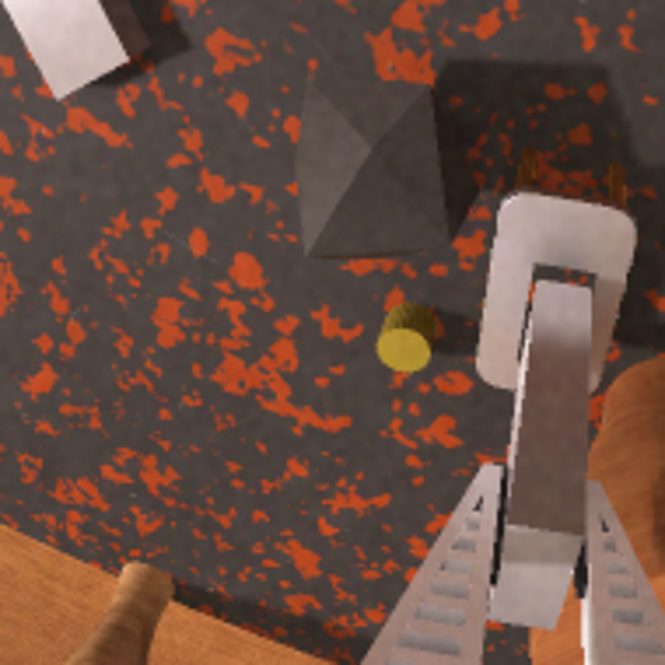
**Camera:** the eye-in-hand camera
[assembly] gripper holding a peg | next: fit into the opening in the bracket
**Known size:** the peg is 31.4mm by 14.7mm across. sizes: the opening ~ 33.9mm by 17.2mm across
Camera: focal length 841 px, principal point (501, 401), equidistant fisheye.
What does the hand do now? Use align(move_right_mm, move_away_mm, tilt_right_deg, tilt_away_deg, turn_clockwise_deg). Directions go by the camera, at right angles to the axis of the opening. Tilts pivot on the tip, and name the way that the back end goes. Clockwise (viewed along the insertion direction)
align(0.0, 0.5, 0, 0, 0)
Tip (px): (554, 331)
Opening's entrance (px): (555, 319)
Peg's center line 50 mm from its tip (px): (543, 457)
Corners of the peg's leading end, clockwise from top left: (537, 278), (592, 288), (570, 380), (519, 371)
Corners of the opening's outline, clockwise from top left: (534, 262), (597, 273), (574, 370), (516, 361)
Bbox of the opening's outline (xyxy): [516, 262, 597, 370]
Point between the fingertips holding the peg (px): (540, 481)
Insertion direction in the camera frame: [0.10, -0.64, 0.76]
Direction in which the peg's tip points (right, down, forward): [0.10, -0.64, 0.76]
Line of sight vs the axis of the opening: 34°
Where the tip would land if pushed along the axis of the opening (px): (555, 317)
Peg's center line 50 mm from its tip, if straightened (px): (543, 458)
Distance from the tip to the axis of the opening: 0.5 mm
